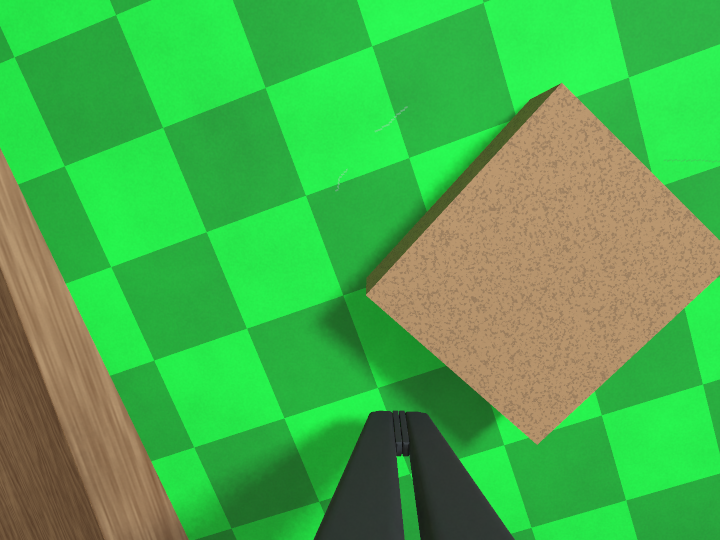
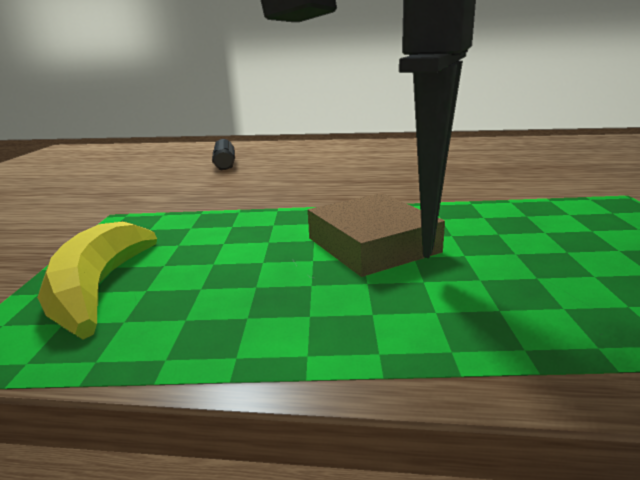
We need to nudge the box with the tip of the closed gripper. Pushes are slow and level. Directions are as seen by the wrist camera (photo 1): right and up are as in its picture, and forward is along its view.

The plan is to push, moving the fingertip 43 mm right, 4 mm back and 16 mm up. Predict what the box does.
It slides, and turns counterclockwise by about 25° (seen from above).
